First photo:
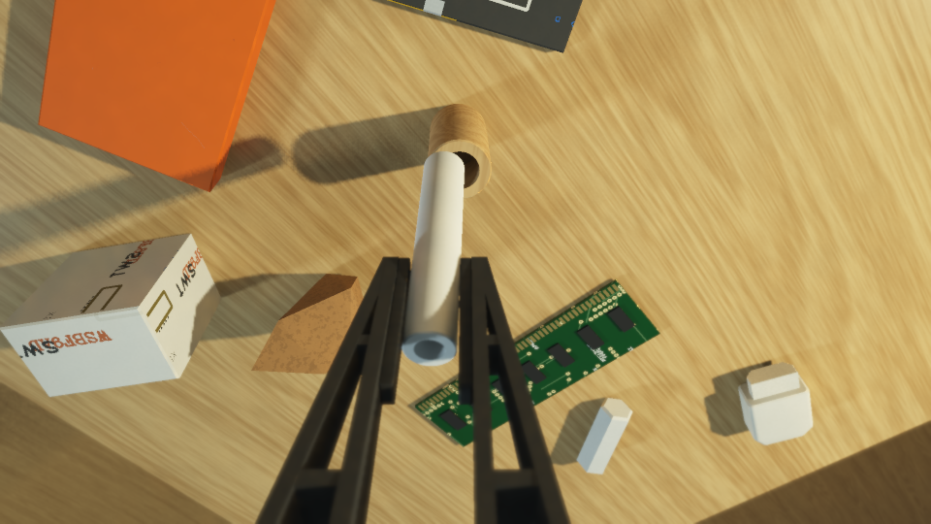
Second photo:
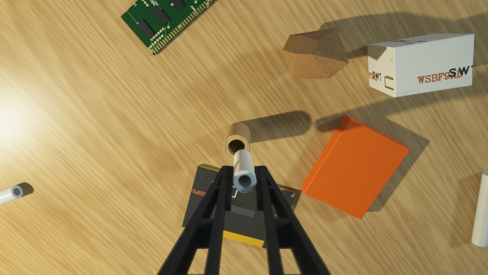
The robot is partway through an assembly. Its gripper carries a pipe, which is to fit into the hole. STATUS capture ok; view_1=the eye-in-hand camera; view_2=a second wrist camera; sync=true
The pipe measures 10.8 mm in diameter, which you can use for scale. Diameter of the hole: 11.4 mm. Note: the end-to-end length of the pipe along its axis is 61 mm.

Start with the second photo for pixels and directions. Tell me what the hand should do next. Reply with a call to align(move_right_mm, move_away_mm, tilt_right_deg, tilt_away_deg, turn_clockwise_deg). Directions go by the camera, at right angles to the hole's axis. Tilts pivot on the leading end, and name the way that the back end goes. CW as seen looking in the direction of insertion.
align(-4.5, -3.6, -1, 11, 0)
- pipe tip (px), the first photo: [444, 168]
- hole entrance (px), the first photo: [459, 170]
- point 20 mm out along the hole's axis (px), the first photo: [460, 203]
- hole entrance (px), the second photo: [236, 147]
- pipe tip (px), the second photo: [242, 157]
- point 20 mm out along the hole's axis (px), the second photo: [235, 158]
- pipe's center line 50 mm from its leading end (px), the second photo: [244, 175]
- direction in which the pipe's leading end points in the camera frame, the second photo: [-0.02, -0.12, 0.99]
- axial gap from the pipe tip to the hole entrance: 7.6 mm
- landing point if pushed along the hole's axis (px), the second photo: [242, 153]
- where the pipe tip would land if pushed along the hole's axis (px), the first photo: [444, 157]
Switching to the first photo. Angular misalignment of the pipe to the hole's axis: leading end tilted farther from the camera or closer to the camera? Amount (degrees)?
closer, 11°
